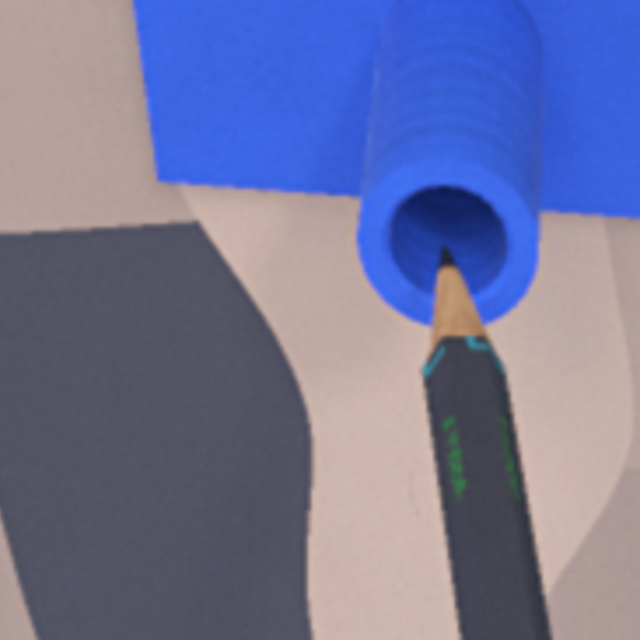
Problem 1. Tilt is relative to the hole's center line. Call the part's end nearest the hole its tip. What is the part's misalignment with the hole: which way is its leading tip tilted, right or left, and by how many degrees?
Left, 8 degrees
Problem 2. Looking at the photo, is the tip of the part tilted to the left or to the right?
To the left.
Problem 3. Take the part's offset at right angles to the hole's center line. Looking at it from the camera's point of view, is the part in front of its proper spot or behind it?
front
